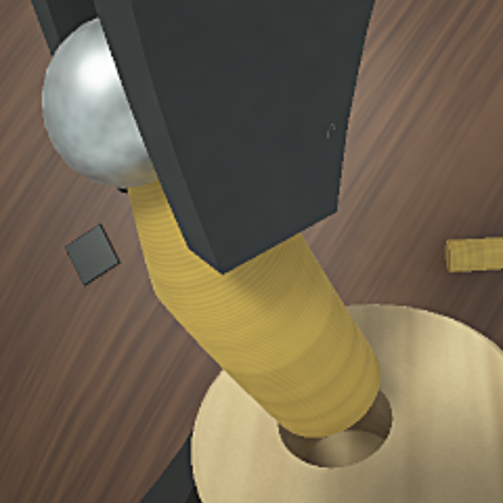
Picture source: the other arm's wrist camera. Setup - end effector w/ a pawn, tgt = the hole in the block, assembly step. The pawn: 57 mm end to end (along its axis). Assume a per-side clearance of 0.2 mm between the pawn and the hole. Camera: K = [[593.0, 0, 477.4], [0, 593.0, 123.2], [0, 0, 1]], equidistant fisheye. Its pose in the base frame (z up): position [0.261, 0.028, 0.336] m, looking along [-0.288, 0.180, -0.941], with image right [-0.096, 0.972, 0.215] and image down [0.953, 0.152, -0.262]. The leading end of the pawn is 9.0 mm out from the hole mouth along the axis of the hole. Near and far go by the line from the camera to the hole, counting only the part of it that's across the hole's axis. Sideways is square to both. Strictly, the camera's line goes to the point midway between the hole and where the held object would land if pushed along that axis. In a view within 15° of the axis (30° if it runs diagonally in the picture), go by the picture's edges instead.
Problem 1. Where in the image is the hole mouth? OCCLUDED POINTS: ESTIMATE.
[334, 418]
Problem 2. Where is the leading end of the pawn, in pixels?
[324, 383]
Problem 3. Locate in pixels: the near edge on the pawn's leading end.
[339, 430]
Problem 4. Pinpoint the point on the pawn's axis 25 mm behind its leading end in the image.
[238, 275]
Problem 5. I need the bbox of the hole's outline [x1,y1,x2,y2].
[278, 374, 392, 467]
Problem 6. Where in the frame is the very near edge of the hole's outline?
[349, 465]
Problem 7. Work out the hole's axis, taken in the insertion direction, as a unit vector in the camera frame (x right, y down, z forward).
[-0.01, 0.88, 0.47]
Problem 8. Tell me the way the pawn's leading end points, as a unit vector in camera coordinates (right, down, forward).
[0.20, 0.78, 0.59]
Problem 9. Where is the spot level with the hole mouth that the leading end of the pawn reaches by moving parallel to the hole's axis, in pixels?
[334, 418]
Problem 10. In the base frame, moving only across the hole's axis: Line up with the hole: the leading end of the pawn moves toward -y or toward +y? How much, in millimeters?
0.0 mm
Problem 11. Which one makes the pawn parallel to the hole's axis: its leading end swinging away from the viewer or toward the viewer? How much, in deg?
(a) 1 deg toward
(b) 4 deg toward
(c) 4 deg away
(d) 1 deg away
b
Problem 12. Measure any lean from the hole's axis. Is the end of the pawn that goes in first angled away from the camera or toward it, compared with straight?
away
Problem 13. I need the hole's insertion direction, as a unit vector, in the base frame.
[0.71, 0.21, -0.67]
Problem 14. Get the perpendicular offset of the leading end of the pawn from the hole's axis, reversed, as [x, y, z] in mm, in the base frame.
[0.0, 0.0, 0.0]
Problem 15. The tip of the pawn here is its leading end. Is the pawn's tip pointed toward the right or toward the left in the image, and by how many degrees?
Toward the right, 15°
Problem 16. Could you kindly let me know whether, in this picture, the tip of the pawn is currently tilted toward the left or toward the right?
The tip is tilted toward the right.
